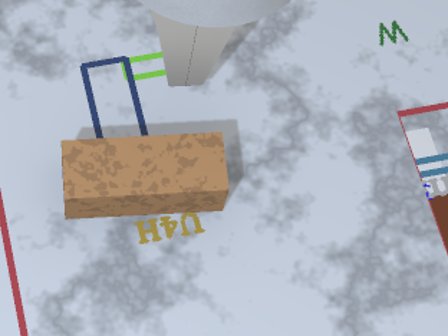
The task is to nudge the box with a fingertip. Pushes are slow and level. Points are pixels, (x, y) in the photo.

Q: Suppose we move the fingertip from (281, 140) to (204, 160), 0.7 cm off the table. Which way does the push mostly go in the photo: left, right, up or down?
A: left

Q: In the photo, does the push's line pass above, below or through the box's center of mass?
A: Through it

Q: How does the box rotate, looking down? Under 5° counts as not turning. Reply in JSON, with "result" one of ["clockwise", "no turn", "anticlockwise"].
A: {"result": "no turn"}
